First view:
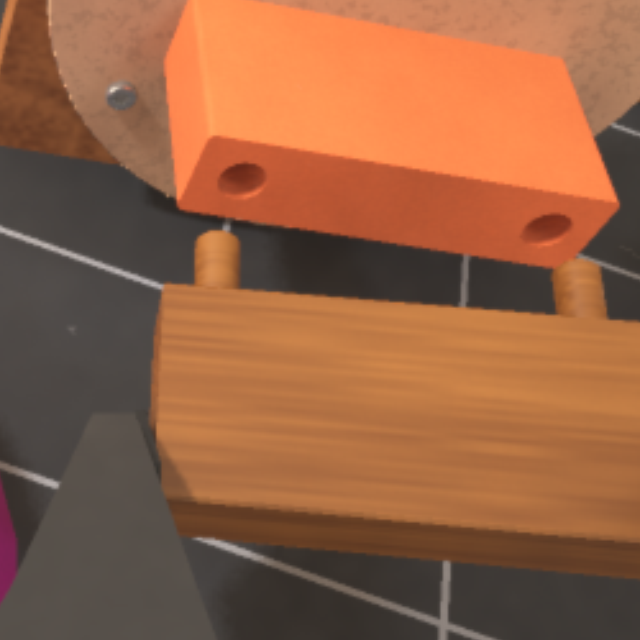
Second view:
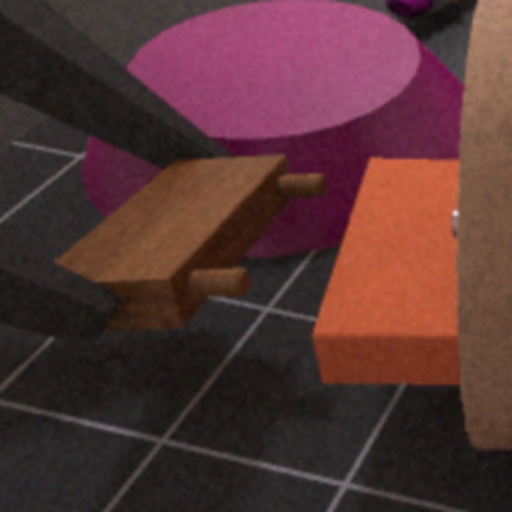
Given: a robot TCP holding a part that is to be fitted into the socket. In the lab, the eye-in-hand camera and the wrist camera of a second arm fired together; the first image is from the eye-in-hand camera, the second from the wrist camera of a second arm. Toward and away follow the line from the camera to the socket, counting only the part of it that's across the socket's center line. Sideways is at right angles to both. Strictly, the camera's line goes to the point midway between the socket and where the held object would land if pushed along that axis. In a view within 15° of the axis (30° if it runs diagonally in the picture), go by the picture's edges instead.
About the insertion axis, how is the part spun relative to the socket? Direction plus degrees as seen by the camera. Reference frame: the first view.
CCW 11.6°
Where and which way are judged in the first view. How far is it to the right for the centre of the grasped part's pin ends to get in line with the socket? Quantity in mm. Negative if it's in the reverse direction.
1.7
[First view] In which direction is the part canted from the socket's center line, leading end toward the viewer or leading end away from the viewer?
Toward
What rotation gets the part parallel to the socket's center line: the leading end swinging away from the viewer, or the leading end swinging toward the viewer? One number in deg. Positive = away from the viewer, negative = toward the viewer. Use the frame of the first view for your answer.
4.7
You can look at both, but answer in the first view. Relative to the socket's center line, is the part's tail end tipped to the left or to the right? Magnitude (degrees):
Left, 7.5°
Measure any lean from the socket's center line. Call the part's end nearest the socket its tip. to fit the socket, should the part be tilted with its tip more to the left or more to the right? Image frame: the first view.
left
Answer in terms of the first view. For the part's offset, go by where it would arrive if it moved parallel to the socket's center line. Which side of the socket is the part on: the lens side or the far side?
the lens side
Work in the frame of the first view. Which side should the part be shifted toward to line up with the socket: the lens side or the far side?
the far side
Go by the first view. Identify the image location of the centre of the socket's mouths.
(397, 206)
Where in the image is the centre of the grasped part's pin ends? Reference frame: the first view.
(394, 254)
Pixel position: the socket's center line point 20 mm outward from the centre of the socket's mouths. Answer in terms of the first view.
(425, 323)
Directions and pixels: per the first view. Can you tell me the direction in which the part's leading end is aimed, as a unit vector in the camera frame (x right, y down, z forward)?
[0.10, -0.88, 0.47]
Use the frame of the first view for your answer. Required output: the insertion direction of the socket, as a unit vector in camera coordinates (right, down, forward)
[0.01, -0.81, 0.58]
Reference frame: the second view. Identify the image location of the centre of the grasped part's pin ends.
(288, 229)
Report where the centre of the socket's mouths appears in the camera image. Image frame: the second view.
(349, 260)
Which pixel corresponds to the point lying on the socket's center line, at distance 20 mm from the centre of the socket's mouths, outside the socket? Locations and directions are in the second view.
(252, 258)
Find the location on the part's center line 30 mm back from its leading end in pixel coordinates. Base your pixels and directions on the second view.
(152, 236)
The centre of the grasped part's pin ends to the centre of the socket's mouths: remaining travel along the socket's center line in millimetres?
13.2 mm
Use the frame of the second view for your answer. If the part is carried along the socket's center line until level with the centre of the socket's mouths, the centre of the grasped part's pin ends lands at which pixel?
(351, 230)
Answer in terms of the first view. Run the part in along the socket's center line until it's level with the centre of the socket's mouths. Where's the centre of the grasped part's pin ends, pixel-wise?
(377, 178)
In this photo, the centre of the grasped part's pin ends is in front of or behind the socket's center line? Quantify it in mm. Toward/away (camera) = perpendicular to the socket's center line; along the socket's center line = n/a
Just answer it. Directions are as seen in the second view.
Behind, 1.0 mm
